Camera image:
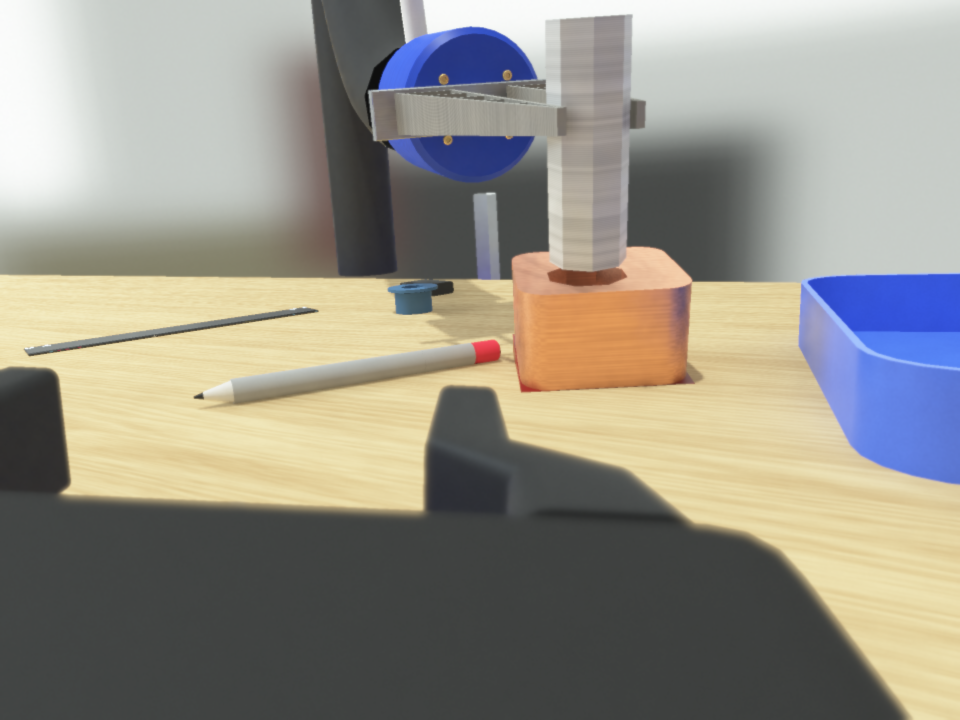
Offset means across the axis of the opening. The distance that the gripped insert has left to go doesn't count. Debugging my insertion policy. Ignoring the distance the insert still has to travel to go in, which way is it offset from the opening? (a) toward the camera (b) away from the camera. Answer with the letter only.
a

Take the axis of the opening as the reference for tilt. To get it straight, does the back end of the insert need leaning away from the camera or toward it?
Away from the camera

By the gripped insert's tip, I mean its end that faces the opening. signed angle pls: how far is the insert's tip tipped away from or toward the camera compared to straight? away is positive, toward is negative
+3°
